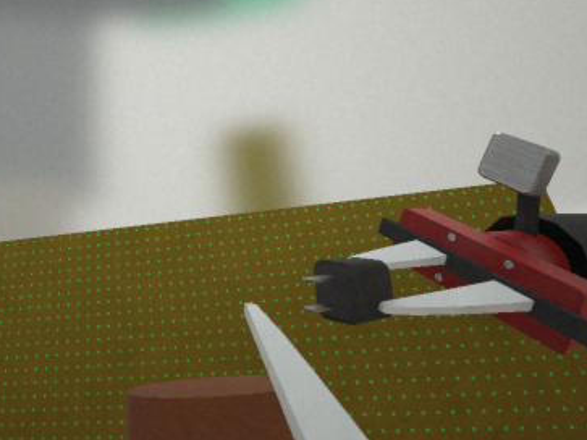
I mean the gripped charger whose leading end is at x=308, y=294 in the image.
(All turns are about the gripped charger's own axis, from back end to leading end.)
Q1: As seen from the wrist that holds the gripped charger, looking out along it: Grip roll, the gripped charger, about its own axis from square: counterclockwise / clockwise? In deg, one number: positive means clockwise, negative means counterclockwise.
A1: 25
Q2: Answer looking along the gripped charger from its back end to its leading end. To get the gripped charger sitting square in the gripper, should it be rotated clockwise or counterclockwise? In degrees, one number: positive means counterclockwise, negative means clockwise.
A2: 25
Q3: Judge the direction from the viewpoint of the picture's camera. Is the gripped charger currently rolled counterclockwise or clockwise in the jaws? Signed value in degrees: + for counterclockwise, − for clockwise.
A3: 25
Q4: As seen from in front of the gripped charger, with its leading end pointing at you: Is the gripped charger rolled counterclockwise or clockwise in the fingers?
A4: counterclockwise
